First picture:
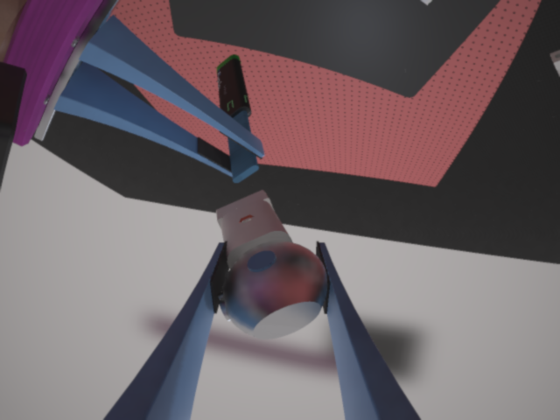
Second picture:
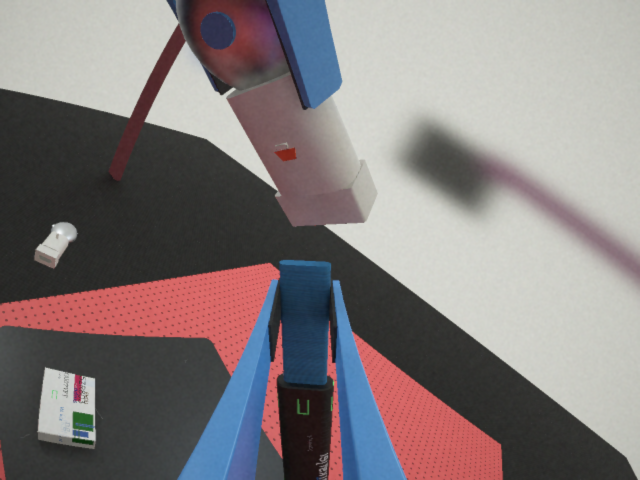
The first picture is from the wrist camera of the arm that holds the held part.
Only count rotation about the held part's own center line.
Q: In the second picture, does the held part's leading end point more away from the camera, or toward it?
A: Away
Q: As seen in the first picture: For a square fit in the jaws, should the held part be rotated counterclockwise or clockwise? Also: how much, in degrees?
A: 20 degrees clockwise
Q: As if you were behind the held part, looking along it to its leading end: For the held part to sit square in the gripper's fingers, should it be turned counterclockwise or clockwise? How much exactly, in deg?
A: 20 degrees clockwise
